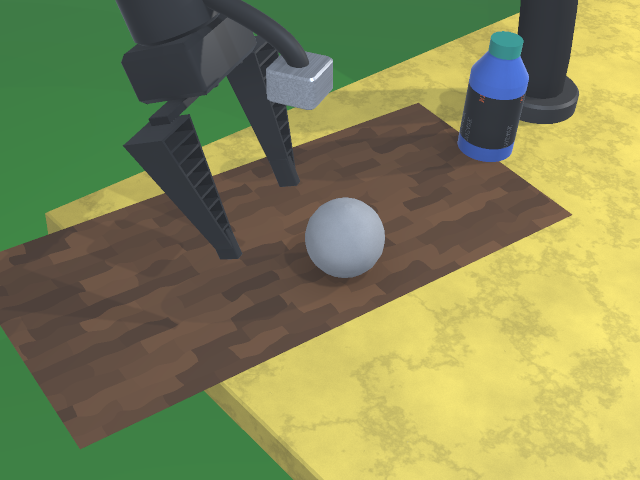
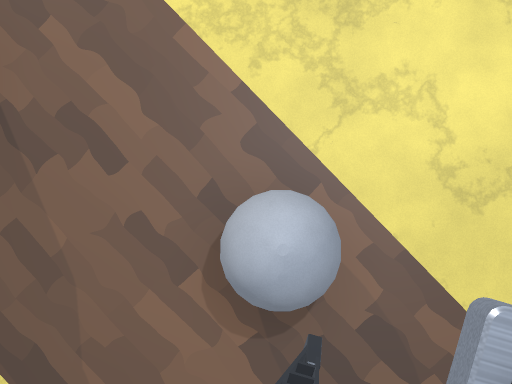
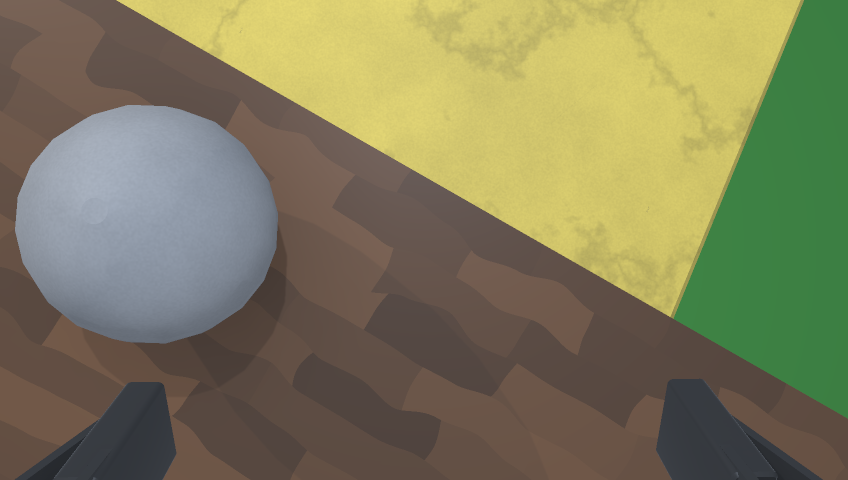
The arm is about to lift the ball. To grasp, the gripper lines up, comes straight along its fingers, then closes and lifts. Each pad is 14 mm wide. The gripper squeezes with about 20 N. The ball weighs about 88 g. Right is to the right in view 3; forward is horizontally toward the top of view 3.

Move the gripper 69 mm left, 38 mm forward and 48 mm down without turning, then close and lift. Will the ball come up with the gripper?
Yes

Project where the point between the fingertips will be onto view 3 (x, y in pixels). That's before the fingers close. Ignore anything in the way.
(157, 233)

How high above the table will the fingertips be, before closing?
41 mm
